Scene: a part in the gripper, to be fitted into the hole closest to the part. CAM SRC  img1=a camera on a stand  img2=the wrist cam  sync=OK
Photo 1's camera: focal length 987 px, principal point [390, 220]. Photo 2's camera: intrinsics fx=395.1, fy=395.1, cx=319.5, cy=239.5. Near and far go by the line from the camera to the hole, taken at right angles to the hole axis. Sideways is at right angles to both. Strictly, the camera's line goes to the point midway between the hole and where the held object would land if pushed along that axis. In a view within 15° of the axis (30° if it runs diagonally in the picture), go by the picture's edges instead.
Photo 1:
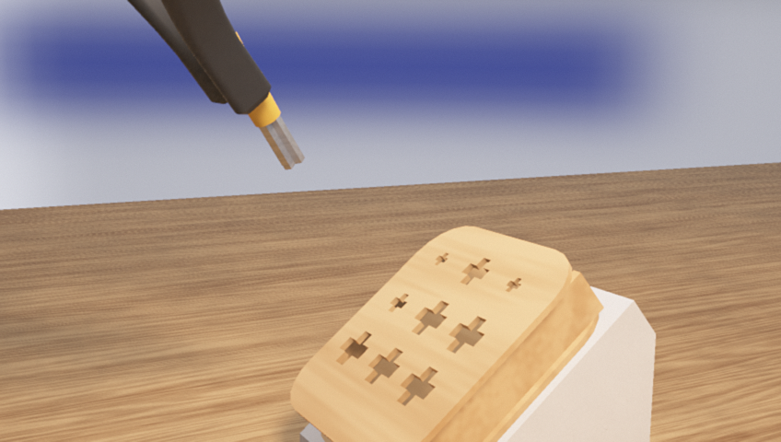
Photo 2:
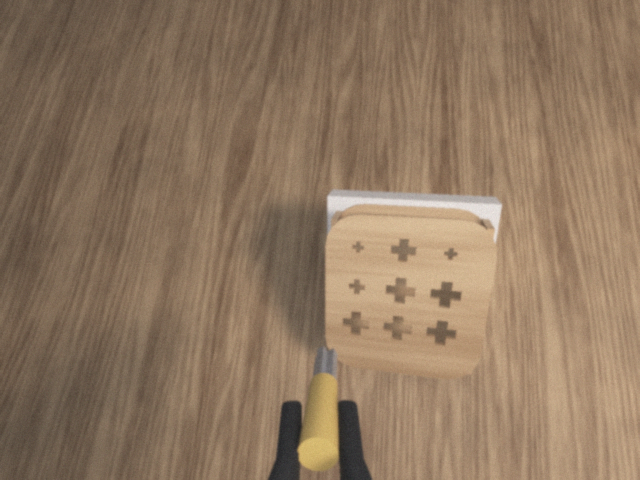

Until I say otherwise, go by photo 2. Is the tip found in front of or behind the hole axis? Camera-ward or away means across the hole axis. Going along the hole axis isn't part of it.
In front
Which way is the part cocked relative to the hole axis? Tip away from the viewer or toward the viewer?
Away
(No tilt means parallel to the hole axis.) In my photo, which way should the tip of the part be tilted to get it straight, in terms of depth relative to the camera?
Toward the camera
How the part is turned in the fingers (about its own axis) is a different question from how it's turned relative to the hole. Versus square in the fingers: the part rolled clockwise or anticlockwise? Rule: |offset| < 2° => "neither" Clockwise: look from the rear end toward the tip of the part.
Anticlockwise
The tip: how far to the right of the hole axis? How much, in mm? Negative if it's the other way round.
-3.7
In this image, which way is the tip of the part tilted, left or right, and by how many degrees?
Left, 7 degrees
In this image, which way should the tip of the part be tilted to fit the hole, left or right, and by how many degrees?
Right, 7 degrees
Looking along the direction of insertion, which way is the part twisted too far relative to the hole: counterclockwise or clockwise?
counterclockwise
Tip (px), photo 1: [293, 162]
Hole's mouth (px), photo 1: [398, 302]
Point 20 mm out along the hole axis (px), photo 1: [361, 256]
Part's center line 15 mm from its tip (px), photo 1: [268, 119]
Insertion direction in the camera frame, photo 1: [0.55, 0.72, 0.42]
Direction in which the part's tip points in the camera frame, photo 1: [0.42, 0.75, 0.52]
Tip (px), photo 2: [326, 355]
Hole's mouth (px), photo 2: [356, 286]
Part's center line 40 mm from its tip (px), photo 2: [318, 452]
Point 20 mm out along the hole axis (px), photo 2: [350, 309]
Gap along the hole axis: 54.4 mm
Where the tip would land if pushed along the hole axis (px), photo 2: [349, 281]
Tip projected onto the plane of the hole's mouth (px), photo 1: [399, 294]
